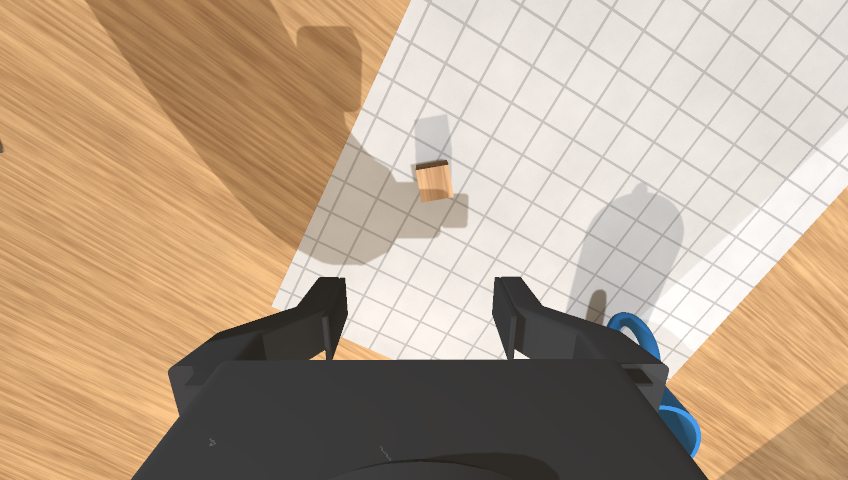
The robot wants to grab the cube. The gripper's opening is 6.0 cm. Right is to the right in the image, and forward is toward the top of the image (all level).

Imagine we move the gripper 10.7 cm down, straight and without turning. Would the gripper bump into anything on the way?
No

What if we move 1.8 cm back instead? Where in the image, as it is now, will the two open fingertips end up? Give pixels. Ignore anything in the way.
[349, 334] and [490, 333]
